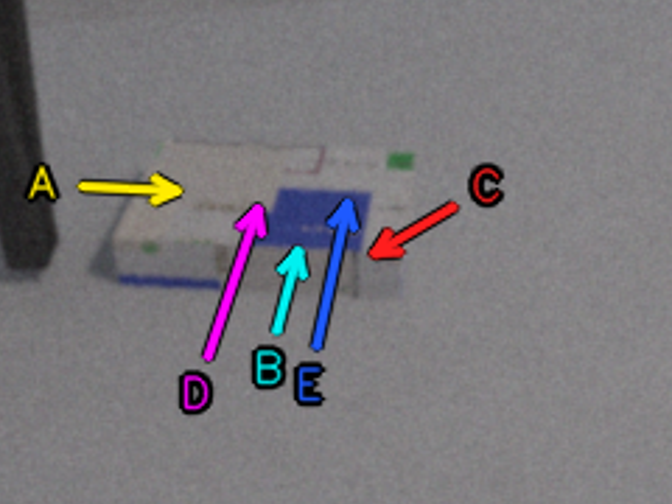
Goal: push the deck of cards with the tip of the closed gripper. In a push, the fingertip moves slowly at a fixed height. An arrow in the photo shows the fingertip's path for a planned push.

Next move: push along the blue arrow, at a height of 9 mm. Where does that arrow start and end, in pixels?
From (316, 346) to (347, 204)

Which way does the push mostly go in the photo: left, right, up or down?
up

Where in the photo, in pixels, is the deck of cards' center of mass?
(275, 214)

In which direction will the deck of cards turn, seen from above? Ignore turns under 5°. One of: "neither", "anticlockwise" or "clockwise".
anticlockwise
